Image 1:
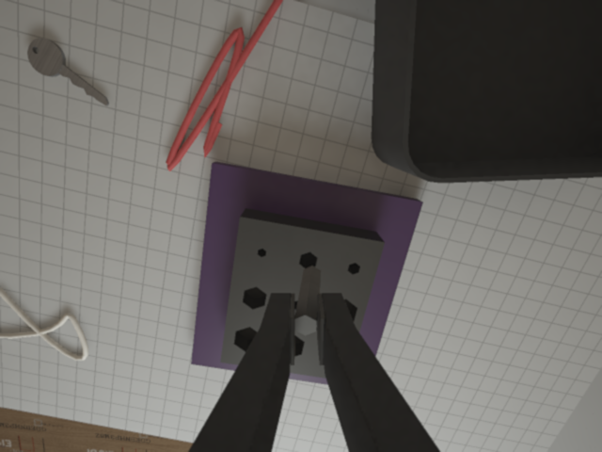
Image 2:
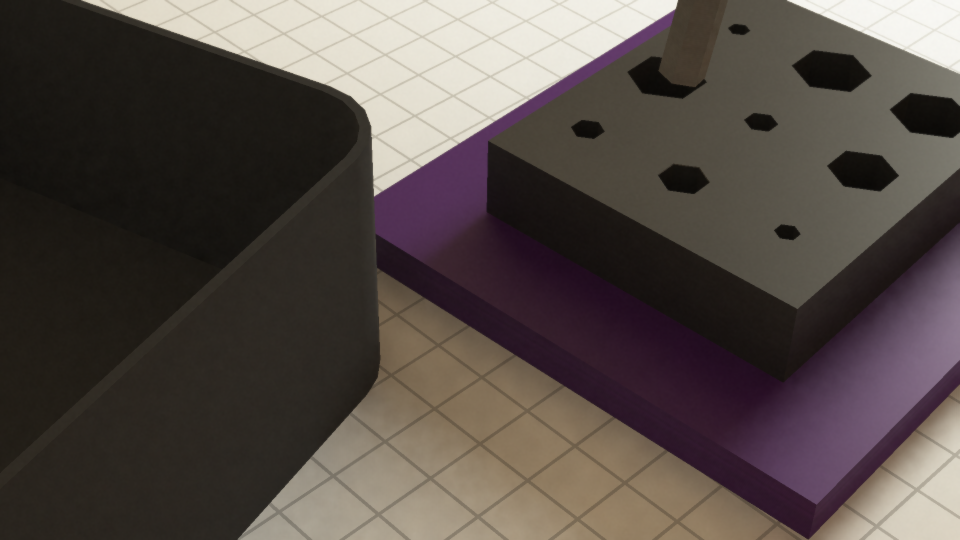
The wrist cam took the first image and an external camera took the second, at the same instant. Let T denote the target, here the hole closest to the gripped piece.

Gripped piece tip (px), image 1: [312, 274]
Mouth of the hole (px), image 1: [308, 260]
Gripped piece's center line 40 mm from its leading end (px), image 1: [305, 322]
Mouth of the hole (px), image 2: [683, 178]
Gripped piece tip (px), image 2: [681, 74]
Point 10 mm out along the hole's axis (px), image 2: [687, 145]
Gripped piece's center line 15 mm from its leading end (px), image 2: [697, 18]
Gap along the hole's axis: 33.6 mm
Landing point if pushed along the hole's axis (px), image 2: [668, 189]
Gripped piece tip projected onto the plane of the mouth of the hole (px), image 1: [310, 252]

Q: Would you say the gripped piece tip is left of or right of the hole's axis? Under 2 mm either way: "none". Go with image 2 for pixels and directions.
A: Left

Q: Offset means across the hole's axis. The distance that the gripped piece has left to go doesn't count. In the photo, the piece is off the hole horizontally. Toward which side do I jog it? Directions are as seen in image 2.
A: The right side

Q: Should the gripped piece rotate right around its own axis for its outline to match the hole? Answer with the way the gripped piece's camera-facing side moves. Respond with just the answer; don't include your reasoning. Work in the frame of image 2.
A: No

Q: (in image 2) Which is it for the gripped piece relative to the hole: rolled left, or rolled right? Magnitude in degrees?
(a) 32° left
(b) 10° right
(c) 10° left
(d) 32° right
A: b

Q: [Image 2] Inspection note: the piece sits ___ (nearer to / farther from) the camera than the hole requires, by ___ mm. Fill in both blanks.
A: Nearer to, 5.2 mm

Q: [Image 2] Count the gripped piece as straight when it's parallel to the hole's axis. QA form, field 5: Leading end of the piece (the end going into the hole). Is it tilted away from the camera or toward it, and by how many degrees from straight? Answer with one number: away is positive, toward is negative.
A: -3°

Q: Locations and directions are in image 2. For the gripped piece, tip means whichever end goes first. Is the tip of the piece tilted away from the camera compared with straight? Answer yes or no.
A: no

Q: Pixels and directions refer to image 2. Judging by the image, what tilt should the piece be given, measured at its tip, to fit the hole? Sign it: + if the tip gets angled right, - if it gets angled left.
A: 8°

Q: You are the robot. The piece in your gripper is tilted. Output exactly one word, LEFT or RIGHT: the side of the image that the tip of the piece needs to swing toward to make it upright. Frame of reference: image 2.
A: RIGHT

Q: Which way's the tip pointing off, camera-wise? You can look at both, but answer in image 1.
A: Toward the camera.
